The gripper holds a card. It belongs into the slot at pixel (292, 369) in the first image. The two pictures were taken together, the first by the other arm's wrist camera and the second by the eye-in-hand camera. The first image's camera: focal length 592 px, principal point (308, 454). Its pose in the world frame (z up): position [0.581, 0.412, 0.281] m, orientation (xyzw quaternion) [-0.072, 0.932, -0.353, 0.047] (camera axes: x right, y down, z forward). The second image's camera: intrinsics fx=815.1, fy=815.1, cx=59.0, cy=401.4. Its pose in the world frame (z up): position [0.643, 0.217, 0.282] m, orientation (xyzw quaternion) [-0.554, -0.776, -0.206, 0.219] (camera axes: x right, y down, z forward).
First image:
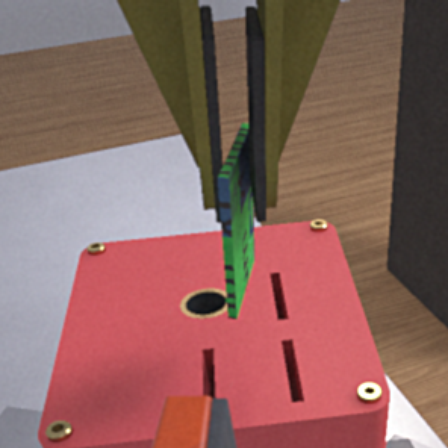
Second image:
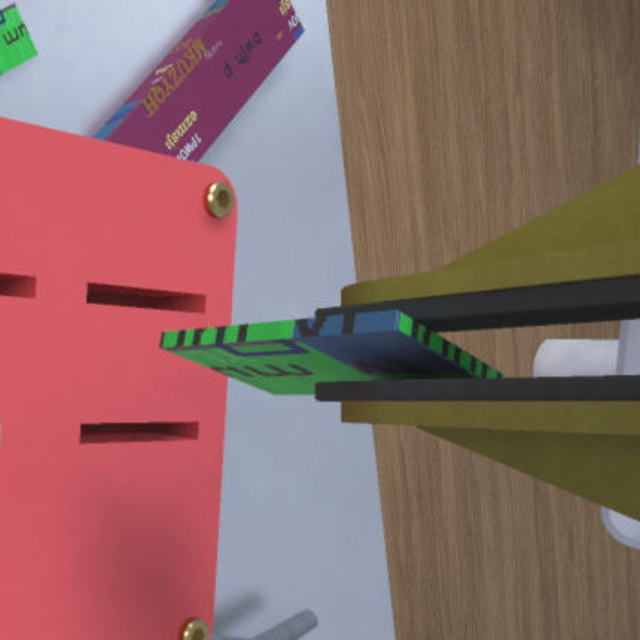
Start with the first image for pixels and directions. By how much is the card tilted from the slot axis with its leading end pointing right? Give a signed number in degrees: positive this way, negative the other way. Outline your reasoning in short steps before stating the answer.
Leading end at (242, 287)
30 mm back along its center line: (236, 158)
If it were straight, that would be at (223, 155)
The difference has a component of 12.0 px right
At about 5.07 px/mm, that's 12.0 / 5.07 = 2.4 mm
Its tail end leans asin(2.4 / 30) = 5° that way, so its leading end points left
Answer: -5
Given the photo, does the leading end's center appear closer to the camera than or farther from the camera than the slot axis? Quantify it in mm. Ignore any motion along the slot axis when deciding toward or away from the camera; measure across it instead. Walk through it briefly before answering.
The first image: leading end at (242, 287), slot at (292, 369)
The second image: leading end at (220, 365), slot at (149, 298)
Let g be the gap along the axis, d the offset away from the first image's camera, and s the offset to the right in the first image
s ≈ -10.1 mm
In the first image it looks 19.8 mm out along the axis: 0.77 g + 0.64 d + 0.03 s = 19.8
In the second image it looks 9.3 mm out along the axis: 0.66 g - 0.75 d + 0.1 s = 9.3
Solving: g = 21.7 mm, d = 5.3 mm
Answer: farther, 5.3 mm
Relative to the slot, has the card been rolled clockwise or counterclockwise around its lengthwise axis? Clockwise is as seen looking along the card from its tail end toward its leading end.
clockwise
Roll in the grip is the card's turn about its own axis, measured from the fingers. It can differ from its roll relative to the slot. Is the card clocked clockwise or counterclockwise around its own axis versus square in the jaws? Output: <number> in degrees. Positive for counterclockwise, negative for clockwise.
-14
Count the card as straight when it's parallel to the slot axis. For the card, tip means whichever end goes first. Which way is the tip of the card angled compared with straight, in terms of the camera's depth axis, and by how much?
Away from the camera, 3°
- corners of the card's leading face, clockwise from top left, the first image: (246, 258), (255, 259), (237, 320), (227, 319)
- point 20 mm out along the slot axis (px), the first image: (287, 303)
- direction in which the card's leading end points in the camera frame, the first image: [-0.05, 0.63, 0.78]
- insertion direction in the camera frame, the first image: [0.04, 0.67, 0.75]
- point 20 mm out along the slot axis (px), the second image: (243, 295)
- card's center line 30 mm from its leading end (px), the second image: (437, 355)
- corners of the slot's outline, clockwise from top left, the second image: (87, 282), (206, 294), (205, 313), (86, 303)
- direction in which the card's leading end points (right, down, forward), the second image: [-0.62, 0.00, 0.79]
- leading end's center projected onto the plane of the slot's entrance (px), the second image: (119, 359)
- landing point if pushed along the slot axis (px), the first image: (252, 360)
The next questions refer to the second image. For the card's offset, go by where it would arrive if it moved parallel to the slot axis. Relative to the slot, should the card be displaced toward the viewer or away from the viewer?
Away from the viewer
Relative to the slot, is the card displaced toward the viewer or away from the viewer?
Toward the viewer
